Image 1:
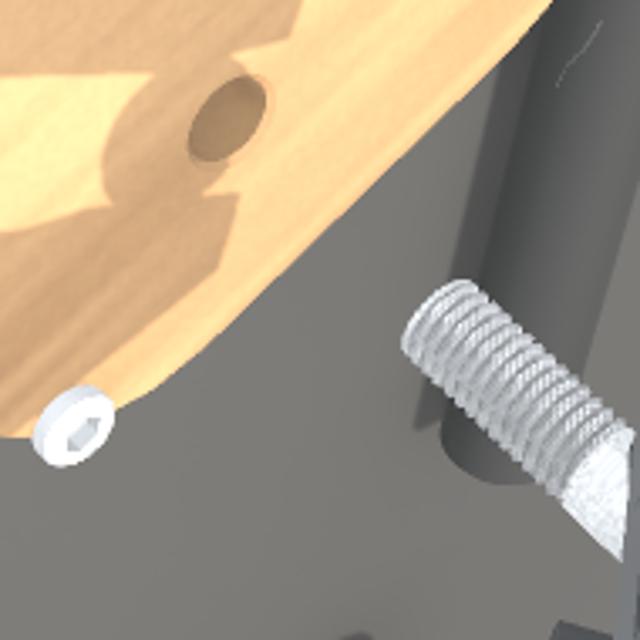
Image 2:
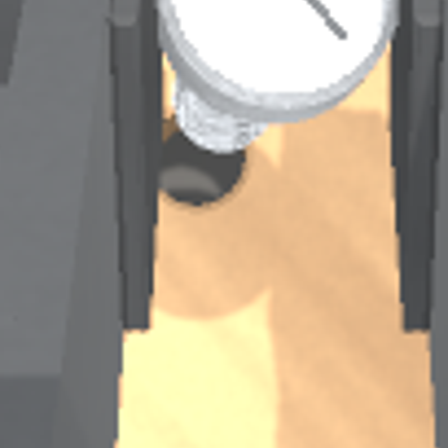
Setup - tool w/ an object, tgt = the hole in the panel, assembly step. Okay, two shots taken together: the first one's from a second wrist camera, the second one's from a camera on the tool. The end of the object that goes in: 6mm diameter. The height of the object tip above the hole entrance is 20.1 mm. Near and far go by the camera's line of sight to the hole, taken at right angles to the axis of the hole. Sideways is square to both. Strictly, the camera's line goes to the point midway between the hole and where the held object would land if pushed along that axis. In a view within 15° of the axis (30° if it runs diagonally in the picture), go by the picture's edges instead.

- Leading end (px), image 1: [436, 315]
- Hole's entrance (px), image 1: [232, 123]
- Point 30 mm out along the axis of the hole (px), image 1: [566, 378]
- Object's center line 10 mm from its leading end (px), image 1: [552, 425]
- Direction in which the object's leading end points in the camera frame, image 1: [-0.71, -0.55, 0.44]
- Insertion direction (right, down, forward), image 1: [-0.73, -0.45, 0.51]
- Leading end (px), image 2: [222, 101]
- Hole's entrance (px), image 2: [196, 154]
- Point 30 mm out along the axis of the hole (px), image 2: [178, 72]
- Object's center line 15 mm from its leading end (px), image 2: [251, 43]
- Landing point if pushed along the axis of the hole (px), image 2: [229, 152]
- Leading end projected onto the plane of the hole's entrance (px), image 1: [225, 151]

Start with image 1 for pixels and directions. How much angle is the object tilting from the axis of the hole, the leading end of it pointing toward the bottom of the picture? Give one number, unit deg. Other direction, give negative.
-5

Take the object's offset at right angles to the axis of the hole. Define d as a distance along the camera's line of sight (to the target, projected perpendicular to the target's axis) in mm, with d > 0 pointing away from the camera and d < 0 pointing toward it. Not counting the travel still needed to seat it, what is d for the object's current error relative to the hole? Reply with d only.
1

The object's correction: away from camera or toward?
Toward the camera.

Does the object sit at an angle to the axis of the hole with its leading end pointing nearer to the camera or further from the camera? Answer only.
Nearer
